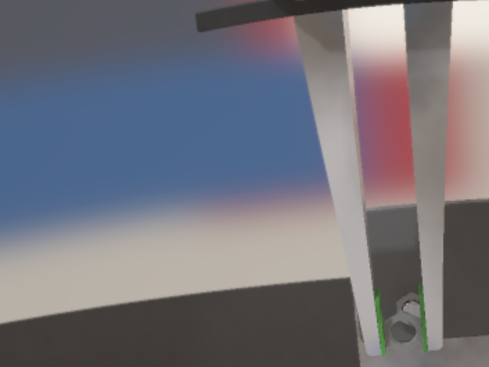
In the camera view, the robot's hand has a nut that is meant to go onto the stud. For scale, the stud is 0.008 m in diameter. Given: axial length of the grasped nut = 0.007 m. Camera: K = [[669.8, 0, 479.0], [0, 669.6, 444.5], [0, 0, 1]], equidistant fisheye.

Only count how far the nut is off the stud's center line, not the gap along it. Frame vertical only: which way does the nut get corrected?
Toward the top
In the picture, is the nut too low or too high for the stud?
It's too low in the picture.
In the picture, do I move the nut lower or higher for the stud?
Move it higher in the picture.
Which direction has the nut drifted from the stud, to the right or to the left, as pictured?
It has drifted to the left.
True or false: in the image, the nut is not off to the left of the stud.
False
